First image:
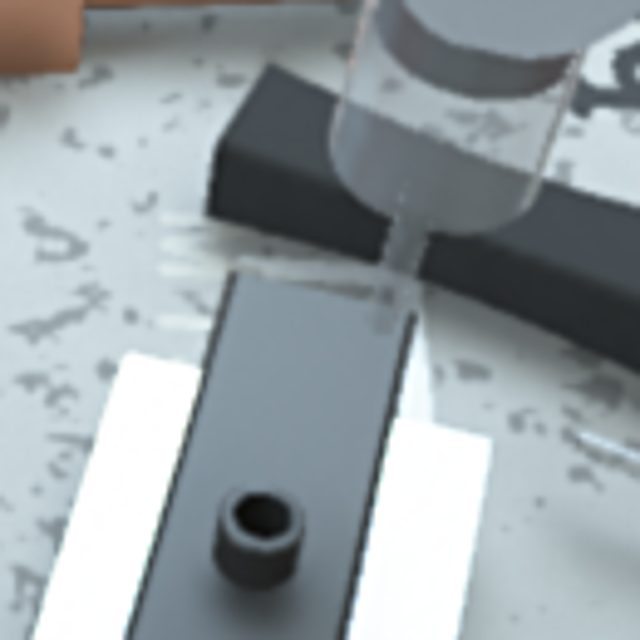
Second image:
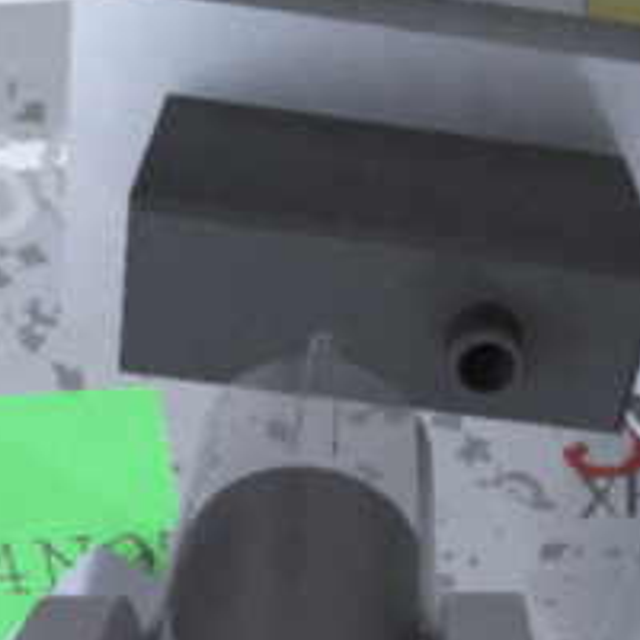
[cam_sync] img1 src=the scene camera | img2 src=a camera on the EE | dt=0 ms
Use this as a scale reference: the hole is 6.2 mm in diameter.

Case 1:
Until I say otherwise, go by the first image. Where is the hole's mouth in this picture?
x=262, y=516

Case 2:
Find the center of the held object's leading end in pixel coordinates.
x=380, y=324

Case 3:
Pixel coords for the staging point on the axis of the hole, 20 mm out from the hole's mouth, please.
x=288, y=387

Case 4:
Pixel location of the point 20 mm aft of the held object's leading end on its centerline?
x=425, y=184

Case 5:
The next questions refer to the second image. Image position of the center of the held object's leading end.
x=325, y=345

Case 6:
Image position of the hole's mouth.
x=486, y=367

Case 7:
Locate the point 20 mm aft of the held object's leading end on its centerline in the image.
x=315, y=445

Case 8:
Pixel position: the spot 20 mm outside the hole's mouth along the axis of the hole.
x=499, y=470

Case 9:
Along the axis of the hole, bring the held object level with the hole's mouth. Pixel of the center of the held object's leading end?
x=329, y=287

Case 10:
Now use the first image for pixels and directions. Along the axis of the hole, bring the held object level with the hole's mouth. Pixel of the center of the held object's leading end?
x=361, y=403

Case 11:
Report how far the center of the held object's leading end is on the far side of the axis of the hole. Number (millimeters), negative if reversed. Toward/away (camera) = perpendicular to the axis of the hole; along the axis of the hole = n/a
18

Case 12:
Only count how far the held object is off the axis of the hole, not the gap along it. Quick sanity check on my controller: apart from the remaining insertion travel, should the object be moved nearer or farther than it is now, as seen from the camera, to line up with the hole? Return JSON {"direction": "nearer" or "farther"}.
{"direction": "nearer"}

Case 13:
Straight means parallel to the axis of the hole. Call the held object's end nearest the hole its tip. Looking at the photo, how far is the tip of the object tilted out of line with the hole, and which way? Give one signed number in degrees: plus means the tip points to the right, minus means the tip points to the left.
-3°

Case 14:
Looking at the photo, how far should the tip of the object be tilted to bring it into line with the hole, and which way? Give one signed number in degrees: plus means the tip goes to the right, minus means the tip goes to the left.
3°

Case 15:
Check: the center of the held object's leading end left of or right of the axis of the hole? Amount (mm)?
7 mm right

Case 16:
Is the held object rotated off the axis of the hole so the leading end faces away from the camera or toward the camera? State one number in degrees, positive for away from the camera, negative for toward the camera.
-1
